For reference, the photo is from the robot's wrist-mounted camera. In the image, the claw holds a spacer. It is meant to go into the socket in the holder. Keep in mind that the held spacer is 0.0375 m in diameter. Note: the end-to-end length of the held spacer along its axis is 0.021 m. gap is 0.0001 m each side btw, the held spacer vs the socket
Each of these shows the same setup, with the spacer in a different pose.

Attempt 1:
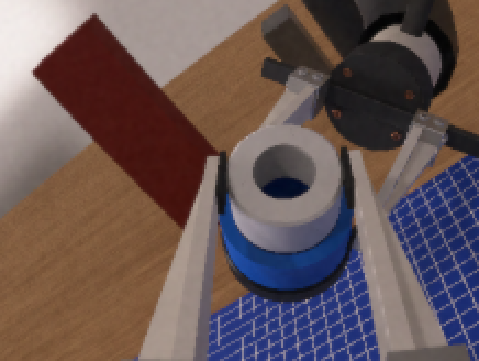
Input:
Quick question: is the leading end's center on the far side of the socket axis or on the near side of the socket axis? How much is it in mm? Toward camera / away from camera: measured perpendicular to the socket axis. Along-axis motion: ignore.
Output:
0.0 mm

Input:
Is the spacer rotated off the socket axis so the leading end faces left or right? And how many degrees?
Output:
0°

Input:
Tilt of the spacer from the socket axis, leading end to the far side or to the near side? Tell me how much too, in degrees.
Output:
0°

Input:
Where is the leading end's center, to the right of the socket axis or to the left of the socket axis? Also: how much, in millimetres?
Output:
0.0 mm

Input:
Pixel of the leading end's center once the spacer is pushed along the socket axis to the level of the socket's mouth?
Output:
[285, 205]

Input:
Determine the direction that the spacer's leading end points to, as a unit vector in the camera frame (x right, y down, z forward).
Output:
[-0.01, 0.57, 0.82]

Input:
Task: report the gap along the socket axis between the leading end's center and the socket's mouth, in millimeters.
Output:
1.9

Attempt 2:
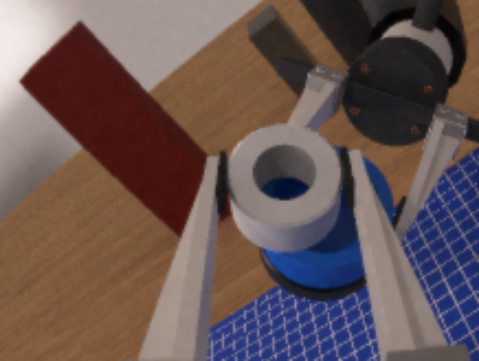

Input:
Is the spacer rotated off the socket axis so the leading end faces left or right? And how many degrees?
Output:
0°

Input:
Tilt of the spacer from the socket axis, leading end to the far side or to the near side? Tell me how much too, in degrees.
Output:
1° to the far side

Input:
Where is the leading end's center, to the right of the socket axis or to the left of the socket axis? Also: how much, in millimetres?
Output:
13.9 mm left

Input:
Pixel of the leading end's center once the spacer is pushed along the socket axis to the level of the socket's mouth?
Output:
[285, 202]

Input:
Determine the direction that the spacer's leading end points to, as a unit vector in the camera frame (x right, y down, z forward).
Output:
[-0.02, 0.56, 0.83]

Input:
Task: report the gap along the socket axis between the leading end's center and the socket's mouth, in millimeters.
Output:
0.5

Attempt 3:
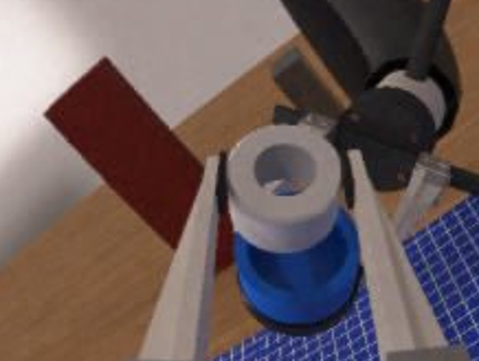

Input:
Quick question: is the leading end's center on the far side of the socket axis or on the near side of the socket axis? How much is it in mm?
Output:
4.3 mm to the far side

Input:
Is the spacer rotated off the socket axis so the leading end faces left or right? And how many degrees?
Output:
4° left

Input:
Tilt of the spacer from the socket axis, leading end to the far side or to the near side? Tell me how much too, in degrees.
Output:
0°

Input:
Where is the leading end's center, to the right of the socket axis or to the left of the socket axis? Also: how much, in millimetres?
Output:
3.7 mm left

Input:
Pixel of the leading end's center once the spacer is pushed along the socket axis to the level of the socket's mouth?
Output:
[286, 235]

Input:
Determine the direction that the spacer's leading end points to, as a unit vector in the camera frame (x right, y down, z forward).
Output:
[-0.05, 0.62, 0.78]

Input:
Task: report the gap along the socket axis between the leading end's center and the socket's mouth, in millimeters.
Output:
22.9

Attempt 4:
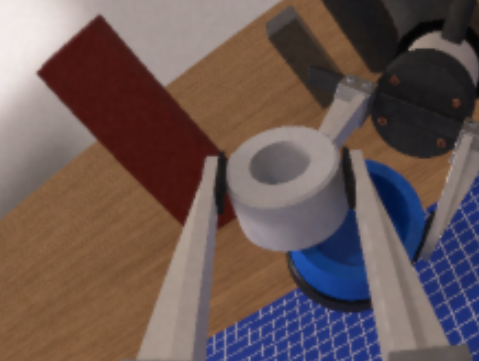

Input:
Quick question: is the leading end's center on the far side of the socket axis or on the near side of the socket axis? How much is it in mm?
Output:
2.4 mm to the near side

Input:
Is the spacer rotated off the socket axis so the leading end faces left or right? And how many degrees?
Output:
13° right

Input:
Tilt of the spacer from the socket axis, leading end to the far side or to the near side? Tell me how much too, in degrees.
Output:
16° to the near side

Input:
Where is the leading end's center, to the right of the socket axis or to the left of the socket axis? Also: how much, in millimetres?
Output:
21.8 mm left

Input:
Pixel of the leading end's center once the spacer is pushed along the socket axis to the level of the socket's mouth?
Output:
[293, 216]

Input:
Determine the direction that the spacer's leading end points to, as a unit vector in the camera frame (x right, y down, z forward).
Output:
[0.19, 0.77, 0.61]

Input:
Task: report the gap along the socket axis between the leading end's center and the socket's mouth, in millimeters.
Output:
6.7

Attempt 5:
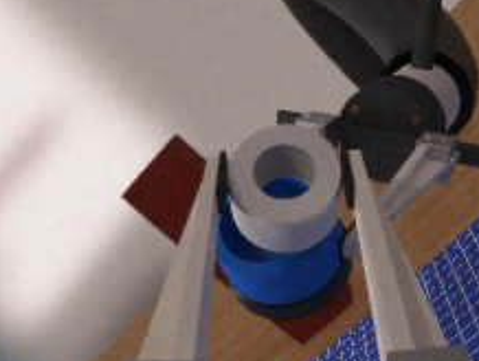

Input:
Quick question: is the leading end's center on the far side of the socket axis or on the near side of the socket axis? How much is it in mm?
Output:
2.7 mm to the near side

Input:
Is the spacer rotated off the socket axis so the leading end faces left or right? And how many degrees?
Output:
8° left

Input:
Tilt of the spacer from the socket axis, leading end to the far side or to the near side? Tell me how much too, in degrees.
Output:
14° to the far side

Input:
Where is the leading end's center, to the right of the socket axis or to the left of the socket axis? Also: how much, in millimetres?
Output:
7.3 mm right

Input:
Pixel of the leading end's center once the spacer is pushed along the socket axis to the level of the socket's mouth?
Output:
[291, 215]

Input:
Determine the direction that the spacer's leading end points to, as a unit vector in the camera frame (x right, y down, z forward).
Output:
[-0.01, 0.57, 0.82]

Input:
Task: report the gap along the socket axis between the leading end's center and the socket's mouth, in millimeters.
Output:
7.9

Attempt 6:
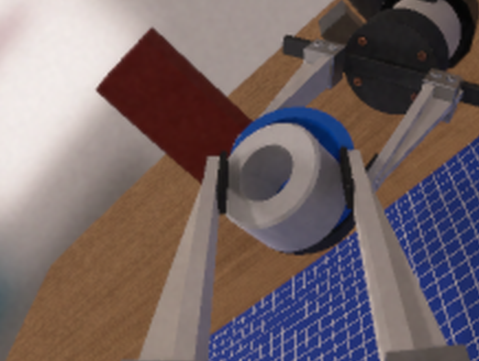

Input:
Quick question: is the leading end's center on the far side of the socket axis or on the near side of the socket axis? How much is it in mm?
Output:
21.2 mm to the near side

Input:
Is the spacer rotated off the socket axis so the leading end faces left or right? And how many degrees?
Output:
19° right

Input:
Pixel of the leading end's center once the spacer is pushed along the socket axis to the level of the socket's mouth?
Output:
[300, 208]

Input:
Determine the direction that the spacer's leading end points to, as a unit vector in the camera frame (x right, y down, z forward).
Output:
[0.47, 0.50, 0.73]

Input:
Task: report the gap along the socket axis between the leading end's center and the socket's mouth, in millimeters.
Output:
6.6
